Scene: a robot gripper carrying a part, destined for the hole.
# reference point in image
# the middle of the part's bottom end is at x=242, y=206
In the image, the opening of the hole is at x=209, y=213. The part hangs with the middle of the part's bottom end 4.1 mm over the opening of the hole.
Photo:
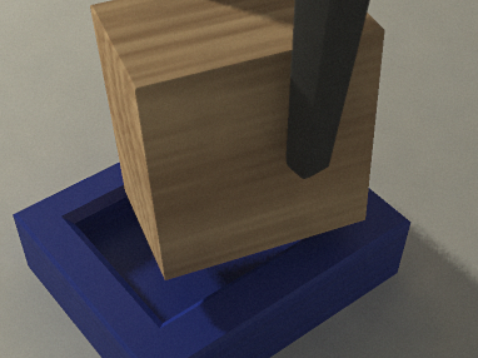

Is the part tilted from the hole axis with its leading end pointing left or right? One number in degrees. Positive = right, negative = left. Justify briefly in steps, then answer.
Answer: Leading end at x=242, y=206
30 mm back along its center line: x=236, y=92
If it were straight, that would be at x=244, y=99
The difference has a component of 8.4 px left
At about 5.08 px/mm, that's 8.4 / 5.08 = 1.7 mm
Its rear end leans asin(1.7 / 30) = 3° that way, so its leading end points right
Final answer: 3
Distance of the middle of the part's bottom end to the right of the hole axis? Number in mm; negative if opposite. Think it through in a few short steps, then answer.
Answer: Leading end at x=242, y=206, hole at x=209, y=213
Gap along the axis ≈ 4.1 mm
Pushed straight in, it lands at x=241, y=218
Its miss has a component of 32.7 px right
Scale that way ≈ 4.35 px/mm
Offset = 32.7 / 4.35 = 7.5 mm
Final answer: 7.5
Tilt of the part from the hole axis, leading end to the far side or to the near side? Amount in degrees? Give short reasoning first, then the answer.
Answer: Leading end at x=242, y=206
30 mm back along its center line: x=236, y=92
If it were straight, that would be at x=244, y=99
The difference has a component of 7.5 px to the far side
At about 3.25 px/mm, that's 7.5 / 3.25 = 2.3 mm
Its rear end leans asin(2.3 / 30) = 4° that way, so its leading end points to the near side
Final answer: near side, 4°
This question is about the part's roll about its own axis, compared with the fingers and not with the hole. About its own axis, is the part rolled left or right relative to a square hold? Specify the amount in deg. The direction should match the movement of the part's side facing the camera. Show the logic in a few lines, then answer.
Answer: Across its leading end, its midline runs from x=144, y=234 to x=334, y=179
Square in the fingers, that would run from x=157, y=252 to x=318, y=163
So it's rolled about 17° left
Final answer: left, 17°
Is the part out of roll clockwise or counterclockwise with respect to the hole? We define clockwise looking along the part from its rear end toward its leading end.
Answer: clockwise
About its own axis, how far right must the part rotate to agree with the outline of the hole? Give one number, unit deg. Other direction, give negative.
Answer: 17
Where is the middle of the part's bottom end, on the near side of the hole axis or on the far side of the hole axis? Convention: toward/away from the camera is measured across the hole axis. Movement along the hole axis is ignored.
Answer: near side
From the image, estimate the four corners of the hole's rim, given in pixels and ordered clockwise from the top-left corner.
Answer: x=73, y=217, x=247, y=128, x=342, y=209, x=162, y=317
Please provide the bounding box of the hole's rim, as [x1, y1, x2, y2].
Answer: [73, 128, 342, 317]
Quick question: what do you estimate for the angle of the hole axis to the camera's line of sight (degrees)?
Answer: 43°
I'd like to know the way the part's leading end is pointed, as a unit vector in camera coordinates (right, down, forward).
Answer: [0.03, 0.67, 0.74]
